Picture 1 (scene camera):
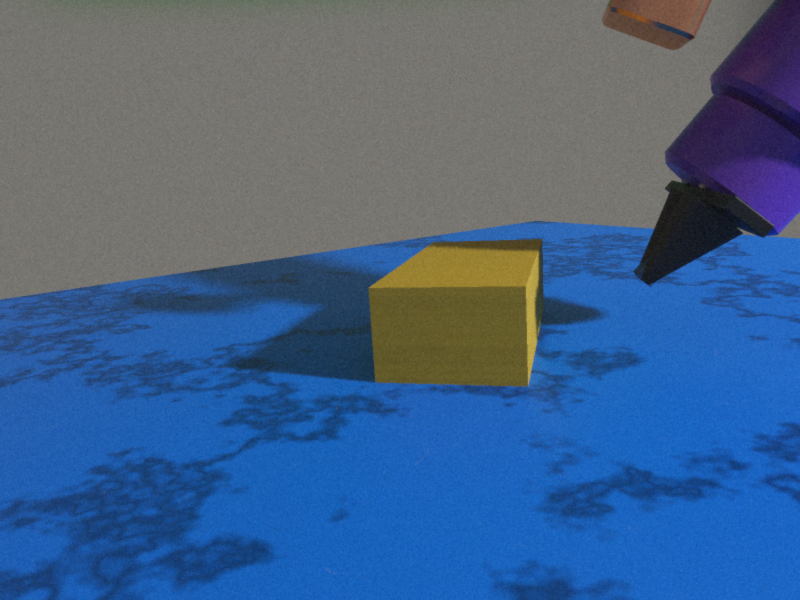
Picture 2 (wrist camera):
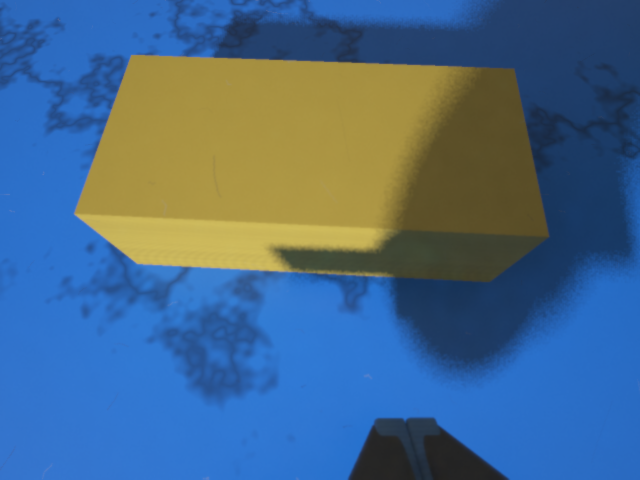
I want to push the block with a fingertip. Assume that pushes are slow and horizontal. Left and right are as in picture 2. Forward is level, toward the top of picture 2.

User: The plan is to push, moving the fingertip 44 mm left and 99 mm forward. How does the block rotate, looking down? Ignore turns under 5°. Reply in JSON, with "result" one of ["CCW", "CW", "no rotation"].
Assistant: {"result": "CW"}

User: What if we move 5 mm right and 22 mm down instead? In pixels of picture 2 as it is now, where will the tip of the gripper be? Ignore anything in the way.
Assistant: (406, 426)

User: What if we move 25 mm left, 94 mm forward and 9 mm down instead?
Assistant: (308, 148)
